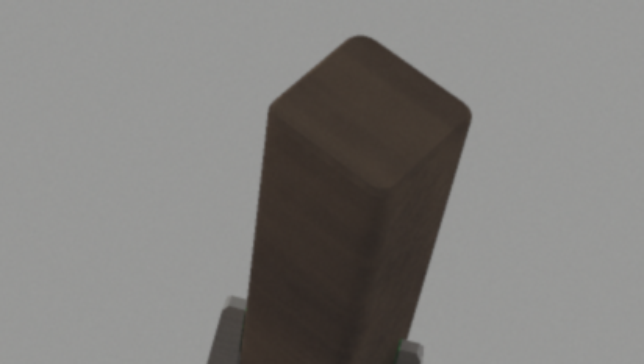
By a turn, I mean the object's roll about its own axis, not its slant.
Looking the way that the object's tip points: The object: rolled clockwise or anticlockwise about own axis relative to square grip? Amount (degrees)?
26.2 degrees anticlockwise
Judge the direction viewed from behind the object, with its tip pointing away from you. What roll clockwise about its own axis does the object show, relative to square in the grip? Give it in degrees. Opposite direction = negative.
-26.2
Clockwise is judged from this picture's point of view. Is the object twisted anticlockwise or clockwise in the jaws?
clockwise
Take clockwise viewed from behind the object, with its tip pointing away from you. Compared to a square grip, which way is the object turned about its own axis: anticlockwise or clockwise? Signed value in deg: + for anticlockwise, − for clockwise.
+26.2
